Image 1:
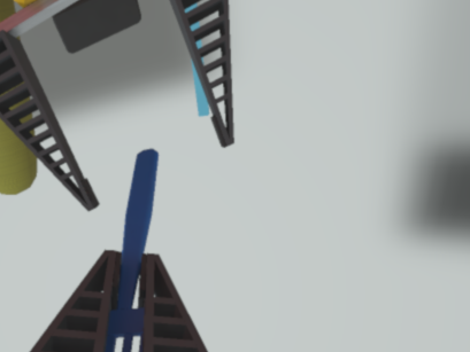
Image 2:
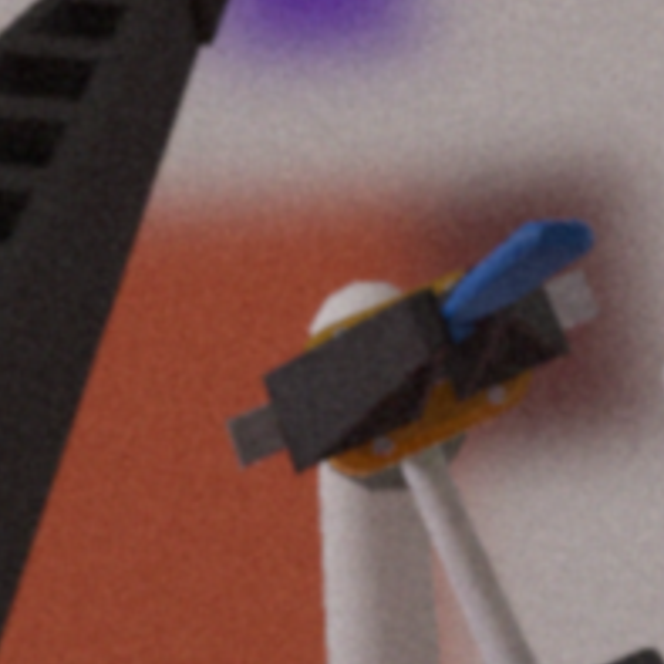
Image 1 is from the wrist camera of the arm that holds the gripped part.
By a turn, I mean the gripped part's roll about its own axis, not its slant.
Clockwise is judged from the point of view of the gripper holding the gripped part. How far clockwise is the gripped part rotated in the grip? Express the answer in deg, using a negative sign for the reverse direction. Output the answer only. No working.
-18.1

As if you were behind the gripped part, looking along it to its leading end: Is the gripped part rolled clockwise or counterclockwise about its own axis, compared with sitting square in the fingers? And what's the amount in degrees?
counterclockwise, 18.1°
